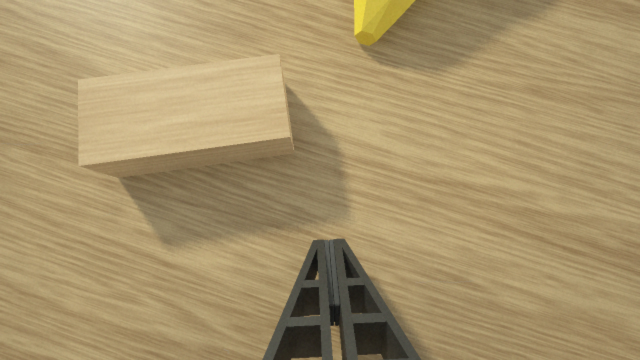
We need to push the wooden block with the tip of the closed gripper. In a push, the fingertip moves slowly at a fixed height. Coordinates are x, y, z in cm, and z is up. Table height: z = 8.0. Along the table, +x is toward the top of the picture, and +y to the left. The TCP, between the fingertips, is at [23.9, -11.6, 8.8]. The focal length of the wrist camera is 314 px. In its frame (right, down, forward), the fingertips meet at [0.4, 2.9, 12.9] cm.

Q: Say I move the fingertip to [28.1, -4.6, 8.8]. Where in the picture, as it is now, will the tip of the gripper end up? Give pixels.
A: [166, 152]

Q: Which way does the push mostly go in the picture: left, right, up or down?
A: left

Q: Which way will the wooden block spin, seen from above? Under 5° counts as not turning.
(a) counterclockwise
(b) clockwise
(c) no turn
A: b
